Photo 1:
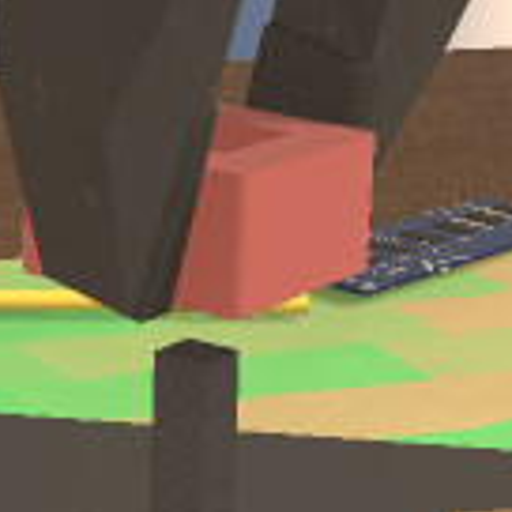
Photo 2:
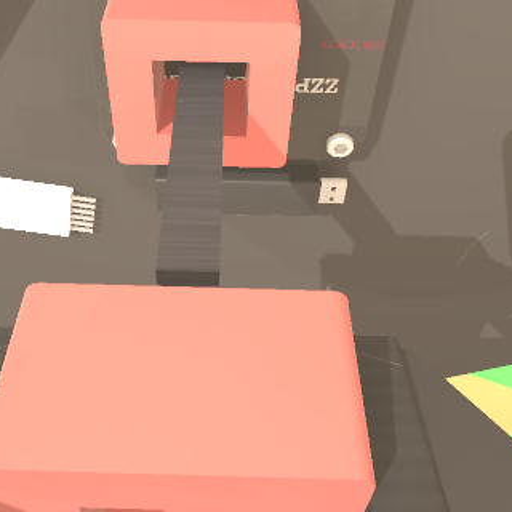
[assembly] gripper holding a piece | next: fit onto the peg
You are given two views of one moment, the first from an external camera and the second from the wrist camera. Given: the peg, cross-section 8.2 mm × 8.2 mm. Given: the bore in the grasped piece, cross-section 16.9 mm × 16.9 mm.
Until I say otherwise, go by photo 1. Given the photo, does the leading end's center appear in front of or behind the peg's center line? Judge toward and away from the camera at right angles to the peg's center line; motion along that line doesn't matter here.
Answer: in front

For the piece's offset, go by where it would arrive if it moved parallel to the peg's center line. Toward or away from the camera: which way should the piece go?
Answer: Away from the camera

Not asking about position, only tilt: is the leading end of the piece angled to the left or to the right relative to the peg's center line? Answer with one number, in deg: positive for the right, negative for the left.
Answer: 0

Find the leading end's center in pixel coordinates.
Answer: [197, 271]

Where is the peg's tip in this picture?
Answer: [197, 350]

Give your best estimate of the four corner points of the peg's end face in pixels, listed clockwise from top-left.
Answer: [153, 351], [187, 337], [239, 349], [206, 363]

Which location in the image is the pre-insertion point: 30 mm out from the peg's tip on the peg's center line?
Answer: [204, 119]

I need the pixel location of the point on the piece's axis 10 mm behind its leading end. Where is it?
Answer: [200, 193]

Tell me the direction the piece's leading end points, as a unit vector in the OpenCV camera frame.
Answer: [-0.07, 0.89, 0.44]

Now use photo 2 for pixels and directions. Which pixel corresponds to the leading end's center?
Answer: [189, 367]

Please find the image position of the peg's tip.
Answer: [188, 290]

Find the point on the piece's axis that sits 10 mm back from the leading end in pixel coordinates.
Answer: [183, 456]

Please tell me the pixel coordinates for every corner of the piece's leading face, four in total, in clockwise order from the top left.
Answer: [23, 280], [349, 289], [312, 431], [69, 424]

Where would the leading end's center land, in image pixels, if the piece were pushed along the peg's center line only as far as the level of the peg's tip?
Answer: [193, 289]

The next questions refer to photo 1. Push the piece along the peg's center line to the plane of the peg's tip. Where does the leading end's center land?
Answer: [194, 352]
